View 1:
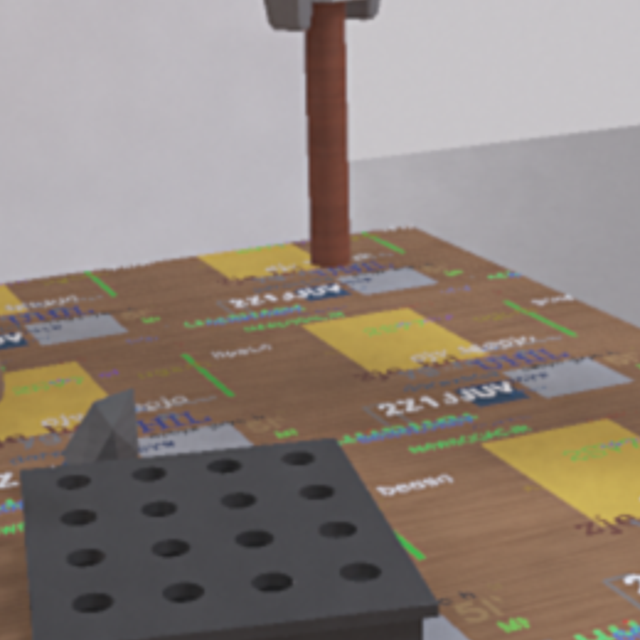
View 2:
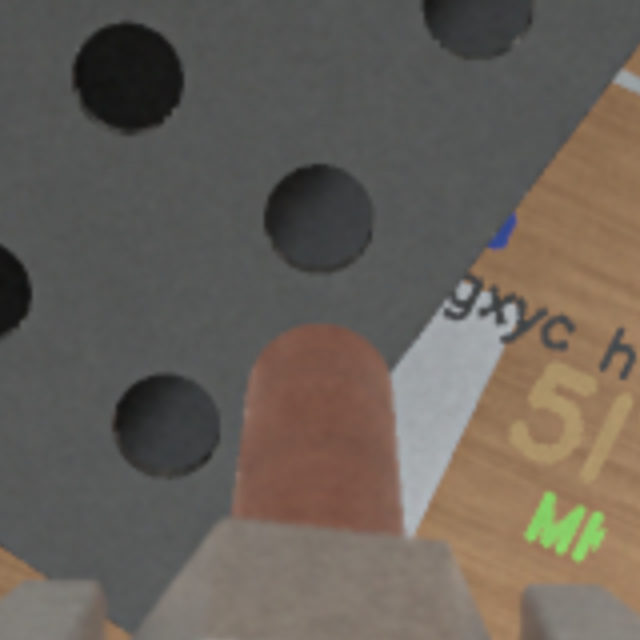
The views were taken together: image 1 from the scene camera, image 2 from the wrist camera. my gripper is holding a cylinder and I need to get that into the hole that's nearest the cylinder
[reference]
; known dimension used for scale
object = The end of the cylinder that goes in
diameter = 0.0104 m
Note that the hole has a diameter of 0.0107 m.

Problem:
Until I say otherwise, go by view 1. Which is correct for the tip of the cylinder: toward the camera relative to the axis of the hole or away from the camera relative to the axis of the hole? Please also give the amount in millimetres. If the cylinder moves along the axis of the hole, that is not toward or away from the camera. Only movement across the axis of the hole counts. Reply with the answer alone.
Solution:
away, 0.1 mm
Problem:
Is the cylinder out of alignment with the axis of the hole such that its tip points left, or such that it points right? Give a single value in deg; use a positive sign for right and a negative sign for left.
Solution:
0
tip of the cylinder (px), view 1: [330, 262]
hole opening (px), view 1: [337, 529]
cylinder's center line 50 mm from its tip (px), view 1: [325, 65]
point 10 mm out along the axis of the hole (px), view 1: [336, 495]
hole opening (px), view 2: [319, 219]
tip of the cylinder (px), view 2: [320, 394]
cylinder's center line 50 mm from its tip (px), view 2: [315, 608]
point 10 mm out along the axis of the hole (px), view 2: [319, 237]
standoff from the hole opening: 74.6 mm
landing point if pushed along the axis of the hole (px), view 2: [320, 219]
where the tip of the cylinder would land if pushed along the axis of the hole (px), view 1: [337, 529]
